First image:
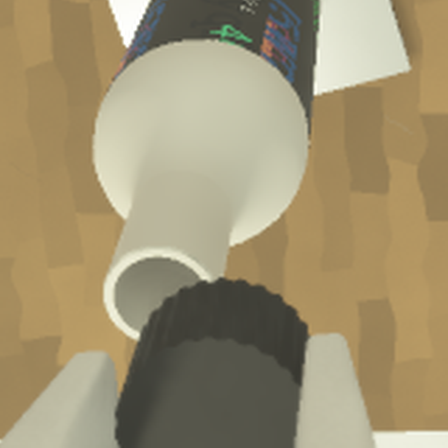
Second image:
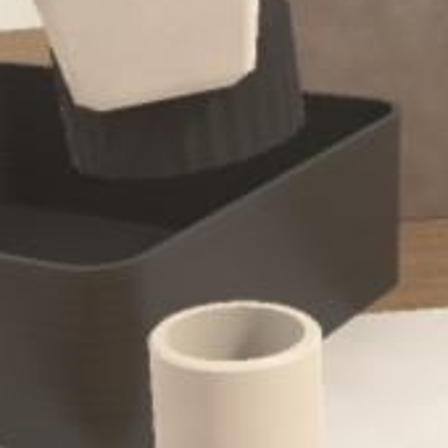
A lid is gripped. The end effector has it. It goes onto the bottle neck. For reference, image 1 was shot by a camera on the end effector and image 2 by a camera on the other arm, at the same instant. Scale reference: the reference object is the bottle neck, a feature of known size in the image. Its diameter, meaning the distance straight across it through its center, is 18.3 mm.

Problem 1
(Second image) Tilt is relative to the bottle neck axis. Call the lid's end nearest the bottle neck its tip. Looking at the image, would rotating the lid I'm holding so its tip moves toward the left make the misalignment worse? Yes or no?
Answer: No
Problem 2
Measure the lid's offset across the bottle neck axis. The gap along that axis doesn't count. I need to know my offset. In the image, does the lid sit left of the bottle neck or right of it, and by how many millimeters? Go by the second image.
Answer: Left of it, 4.2 mm
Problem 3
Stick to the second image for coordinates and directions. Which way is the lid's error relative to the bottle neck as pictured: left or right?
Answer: Left
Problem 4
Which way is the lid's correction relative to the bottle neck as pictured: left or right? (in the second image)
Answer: Right
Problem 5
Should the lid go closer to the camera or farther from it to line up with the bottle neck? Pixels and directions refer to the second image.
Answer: Closer
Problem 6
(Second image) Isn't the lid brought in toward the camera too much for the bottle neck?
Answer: No
